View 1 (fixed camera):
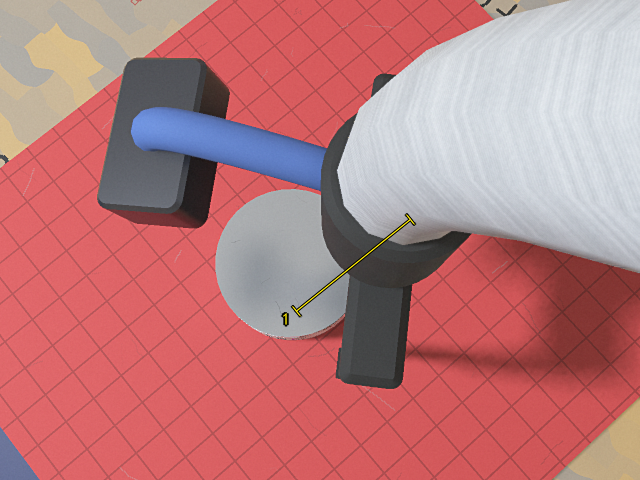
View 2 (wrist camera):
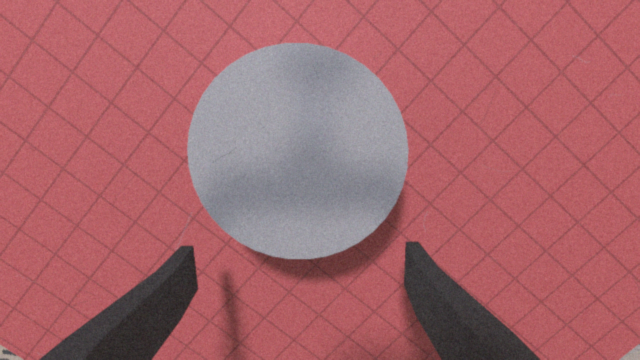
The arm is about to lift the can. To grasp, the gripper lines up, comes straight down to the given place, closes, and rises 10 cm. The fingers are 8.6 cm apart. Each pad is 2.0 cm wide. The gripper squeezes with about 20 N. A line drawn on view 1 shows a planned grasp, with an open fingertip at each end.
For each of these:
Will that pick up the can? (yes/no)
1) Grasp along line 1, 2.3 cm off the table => no
